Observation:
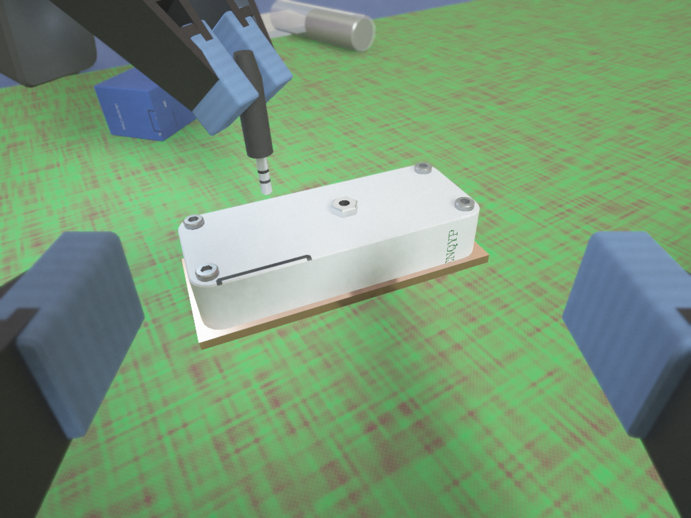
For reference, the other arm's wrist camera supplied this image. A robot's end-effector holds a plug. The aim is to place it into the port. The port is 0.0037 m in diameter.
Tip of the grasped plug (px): x=267, y=192
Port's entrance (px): x=344, y=203
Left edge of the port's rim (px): x=338, y=203
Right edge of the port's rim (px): x=349, y=202
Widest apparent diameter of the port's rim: 11 px
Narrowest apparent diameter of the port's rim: 6 px
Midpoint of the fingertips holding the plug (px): x=253, y=106
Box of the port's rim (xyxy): [338, 200, 349, 206]
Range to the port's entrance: 15.7 cm
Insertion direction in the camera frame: [0.04, 0.78, 0.62]
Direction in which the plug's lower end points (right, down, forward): [0.05, 0.79, 0.62]
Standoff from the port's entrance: 5.4 mm
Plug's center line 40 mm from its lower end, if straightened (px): x=246, y=64
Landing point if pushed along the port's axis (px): x=269, y=206
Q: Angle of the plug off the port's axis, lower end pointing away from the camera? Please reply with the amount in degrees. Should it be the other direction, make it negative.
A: 0
